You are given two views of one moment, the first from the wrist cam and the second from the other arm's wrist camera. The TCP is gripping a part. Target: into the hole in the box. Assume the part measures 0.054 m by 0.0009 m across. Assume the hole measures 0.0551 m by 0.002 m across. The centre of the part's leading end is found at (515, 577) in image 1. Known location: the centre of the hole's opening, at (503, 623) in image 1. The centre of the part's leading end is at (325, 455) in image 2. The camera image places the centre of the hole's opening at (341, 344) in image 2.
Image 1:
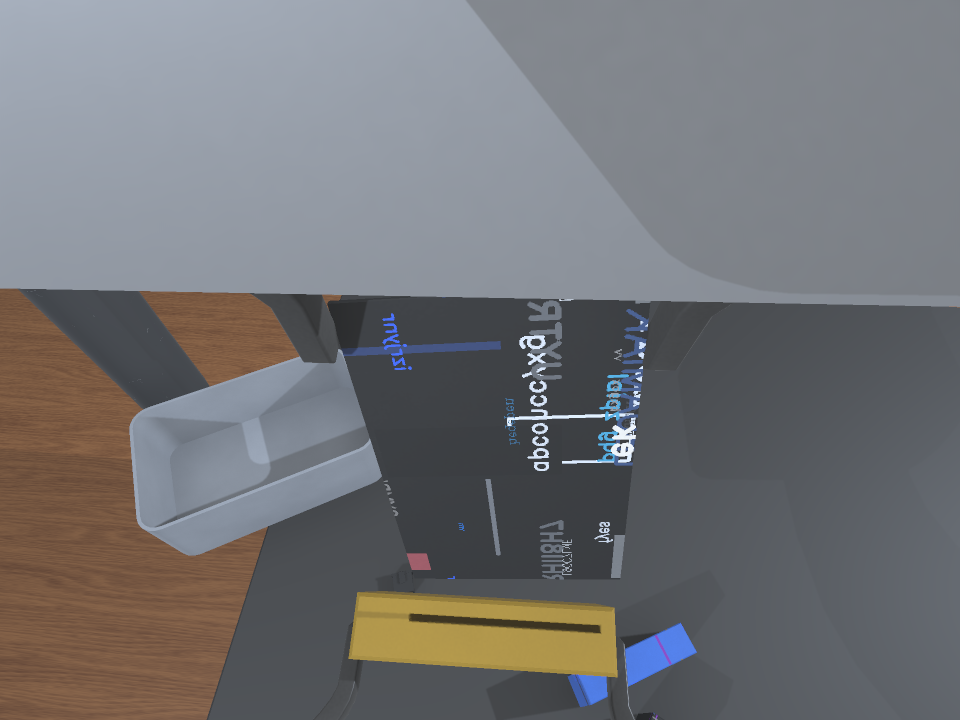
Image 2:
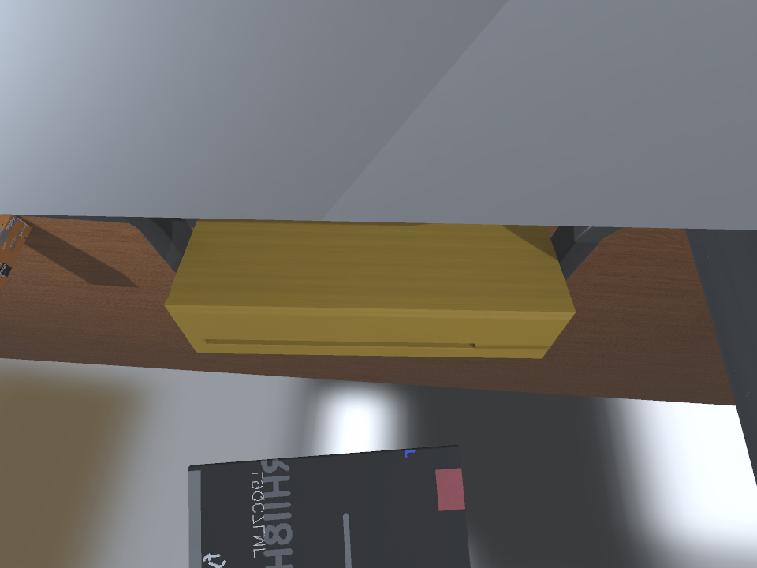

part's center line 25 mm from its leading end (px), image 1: (508, 519)
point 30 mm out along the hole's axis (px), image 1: (503, 631)
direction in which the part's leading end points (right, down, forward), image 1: [0.10, 0.80, 0.59]
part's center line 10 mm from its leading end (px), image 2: (327, 508)
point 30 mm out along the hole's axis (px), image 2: (329, 509)
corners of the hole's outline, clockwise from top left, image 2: (206, 339), (474, 344), (472, 348), (209, 344)
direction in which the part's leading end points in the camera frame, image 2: [-0.07, -0.99, 0.14]
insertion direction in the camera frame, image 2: [0.01, -0.79, 0.61]
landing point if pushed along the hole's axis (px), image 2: (331, 370)
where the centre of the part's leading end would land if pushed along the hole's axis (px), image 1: (514, 578)

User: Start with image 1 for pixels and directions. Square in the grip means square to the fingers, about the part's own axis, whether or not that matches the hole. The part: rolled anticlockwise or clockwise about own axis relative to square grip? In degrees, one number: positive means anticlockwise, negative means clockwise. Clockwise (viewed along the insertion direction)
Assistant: -2

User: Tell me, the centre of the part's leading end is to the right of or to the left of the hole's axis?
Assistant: right

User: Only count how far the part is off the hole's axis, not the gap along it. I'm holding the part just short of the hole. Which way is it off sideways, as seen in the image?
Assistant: Right.

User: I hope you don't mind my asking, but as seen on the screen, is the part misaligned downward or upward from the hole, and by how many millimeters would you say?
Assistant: Upward, 11.8 mm

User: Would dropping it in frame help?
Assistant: Yes

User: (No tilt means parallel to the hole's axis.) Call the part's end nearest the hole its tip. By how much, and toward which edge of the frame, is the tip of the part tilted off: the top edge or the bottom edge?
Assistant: 30° toward the bottom edge

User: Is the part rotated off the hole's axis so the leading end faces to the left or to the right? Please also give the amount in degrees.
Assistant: 3° right

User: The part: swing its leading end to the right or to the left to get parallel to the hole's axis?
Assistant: left

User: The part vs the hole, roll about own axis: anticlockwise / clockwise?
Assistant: anticlockwise
